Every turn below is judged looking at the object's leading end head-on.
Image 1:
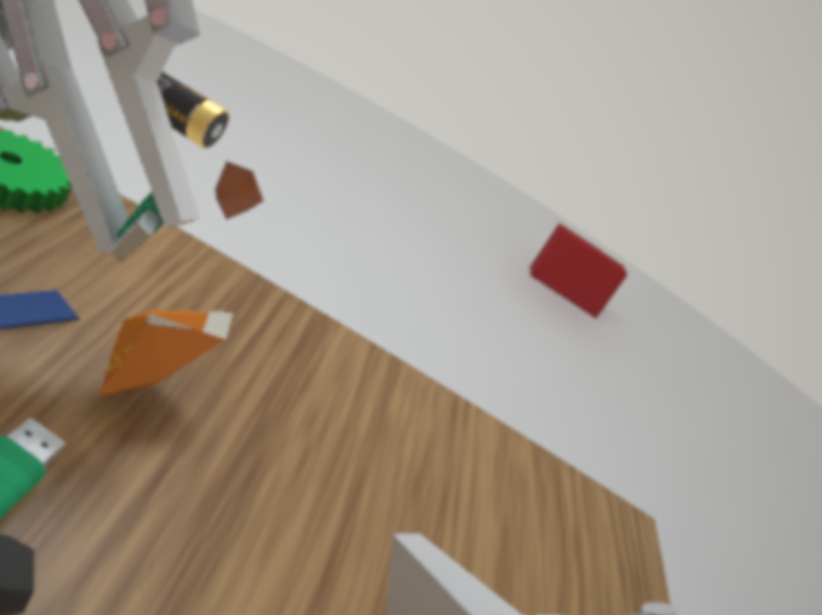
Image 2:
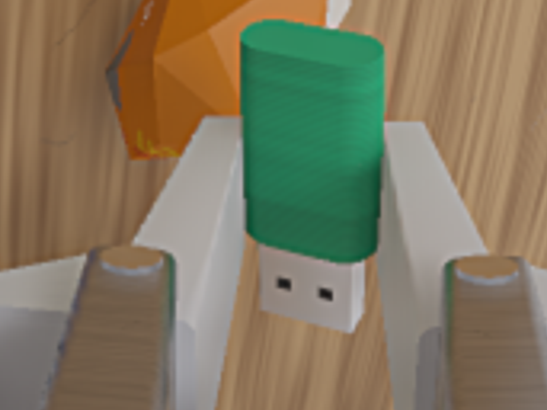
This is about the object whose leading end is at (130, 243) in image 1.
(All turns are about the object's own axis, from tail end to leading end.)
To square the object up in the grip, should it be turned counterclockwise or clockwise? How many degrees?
Clockwise, 20 deg
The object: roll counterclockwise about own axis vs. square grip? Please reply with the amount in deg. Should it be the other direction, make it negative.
+20
